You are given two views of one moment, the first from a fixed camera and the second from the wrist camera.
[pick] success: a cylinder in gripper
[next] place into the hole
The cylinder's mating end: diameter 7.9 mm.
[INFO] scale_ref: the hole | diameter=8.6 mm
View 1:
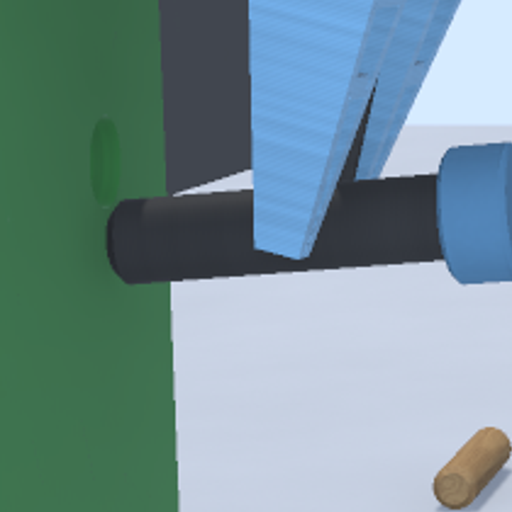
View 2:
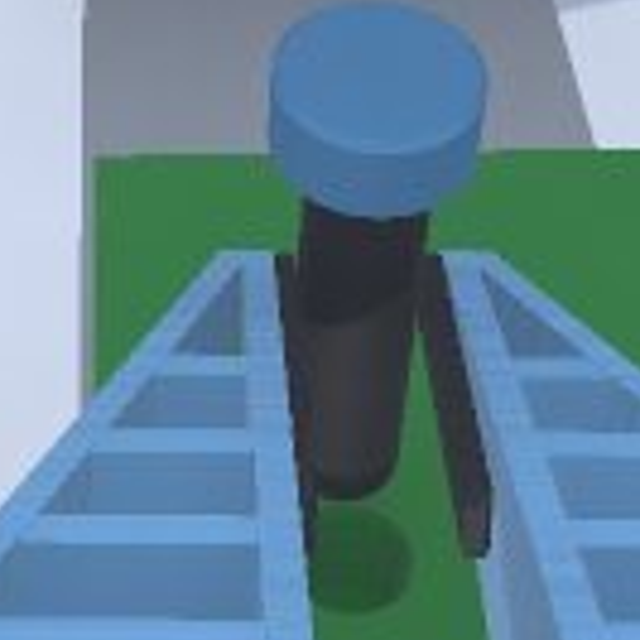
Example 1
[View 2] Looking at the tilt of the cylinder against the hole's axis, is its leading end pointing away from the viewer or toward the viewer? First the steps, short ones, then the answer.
Leading end at x=340, y=460
30 mm back along its center line: x=369, y=167
If it were straight, that would be at x=370, y=140
The difference has a component of 25.3 px toward the viewer
At about 11.27 px/mm, that's 25.3 / 11.27 = 2.2 mm
Its tail end leans asin(2.2 / 30) = 4° that way, so its leading end points away from the viewer
Answer: away
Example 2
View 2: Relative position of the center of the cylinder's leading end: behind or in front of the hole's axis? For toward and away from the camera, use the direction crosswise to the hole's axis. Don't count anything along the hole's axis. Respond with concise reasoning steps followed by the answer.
View 2: leading end at x=340, y=460, hole at x=349, y=558
View 1: leading end at x=116, y=243, hole at x=105, y=162
Let g be the gap along the axis, d the offset away from view 2's camera, and s the offset to the right in view 2
s ≈ -1.3 mm
In view 2 it looks 6.4 mm out along the axis: 0.6 g + 0.8 d + 0.01 s = 6.4
In view 1 it looks 1.0 mm out along the axis: 0.94 g - 0.02 d - 0.33 s = 1.0
Solving: g = 0.8 mm, d = 7.4 mm
Answer: behind
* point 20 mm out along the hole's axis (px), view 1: x=314, y=160
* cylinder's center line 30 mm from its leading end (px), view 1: x=430, y=217
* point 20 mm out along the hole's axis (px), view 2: x=370, y=355
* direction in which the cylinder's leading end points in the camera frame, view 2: [-0.02, 0.76, 0.65]
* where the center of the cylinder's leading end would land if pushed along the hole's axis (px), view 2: x=339, y=467
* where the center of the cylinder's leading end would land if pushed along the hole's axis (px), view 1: x=108, y=243
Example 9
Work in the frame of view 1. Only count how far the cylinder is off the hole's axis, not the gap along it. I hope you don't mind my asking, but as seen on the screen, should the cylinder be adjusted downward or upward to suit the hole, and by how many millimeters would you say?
Upward, 7.4 mm
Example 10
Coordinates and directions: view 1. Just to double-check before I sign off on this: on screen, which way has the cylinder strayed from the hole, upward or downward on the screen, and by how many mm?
Downward, 7.4 mm
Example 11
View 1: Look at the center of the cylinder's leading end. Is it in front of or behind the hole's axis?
behind
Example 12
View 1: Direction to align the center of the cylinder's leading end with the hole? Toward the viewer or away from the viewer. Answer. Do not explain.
toward
